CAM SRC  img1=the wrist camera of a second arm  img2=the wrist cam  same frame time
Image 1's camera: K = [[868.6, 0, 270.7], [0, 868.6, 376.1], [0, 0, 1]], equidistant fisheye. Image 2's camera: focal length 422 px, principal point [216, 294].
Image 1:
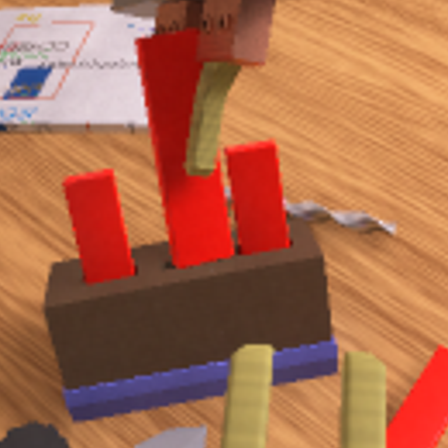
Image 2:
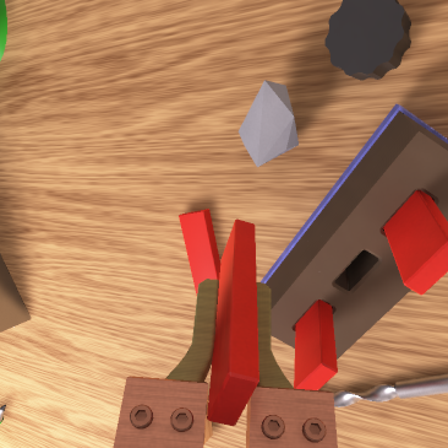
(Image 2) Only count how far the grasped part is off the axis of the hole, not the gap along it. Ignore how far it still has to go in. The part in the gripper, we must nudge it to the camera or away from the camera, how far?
Away from the camera, 19.9 mm.
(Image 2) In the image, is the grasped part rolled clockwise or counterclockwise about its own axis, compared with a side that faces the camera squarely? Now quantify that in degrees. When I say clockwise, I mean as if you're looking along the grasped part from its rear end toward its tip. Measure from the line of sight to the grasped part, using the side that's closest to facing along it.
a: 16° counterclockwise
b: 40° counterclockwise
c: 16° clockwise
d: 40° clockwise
c
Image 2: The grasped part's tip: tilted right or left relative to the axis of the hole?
Left
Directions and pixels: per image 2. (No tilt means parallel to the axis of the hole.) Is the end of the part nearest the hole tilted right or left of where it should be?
left
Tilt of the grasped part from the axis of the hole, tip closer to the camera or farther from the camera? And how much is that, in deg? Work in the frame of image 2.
5° closer
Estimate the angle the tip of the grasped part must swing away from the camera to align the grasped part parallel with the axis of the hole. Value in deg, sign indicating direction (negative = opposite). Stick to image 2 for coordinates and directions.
+5
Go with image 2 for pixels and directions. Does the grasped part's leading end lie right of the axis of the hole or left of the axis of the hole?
Left
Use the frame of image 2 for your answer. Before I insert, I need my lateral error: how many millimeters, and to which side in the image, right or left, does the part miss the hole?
36.8 mm, left
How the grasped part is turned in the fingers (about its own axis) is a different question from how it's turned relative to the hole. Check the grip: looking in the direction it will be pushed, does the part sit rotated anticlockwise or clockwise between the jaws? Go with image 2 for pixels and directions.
It sits rotated clockwise between the jaws.
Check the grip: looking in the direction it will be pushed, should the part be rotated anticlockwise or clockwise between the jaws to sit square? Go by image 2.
It should be rotated anticlockwise between the jaws.
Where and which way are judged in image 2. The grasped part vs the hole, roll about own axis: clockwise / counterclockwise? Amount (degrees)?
12° counterclockwise
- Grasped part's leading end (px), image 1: [203, 260]
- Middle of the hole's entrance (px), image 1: [186, 260]
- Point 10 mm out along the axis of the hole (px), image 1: [181, 230]
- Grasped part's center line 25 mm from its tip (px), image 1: [187, 165]
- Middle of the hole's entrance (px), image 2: [356, 272]
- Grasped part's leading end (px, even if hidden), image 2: [237, 242]
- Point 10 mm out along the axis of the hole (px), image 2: [359, 288]
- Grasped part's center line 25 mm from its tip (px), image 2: [235, 294]
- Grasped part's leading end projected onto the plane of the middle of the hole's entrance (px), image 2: [244, 219]
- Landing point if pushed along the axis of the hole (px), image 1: [213, 318]
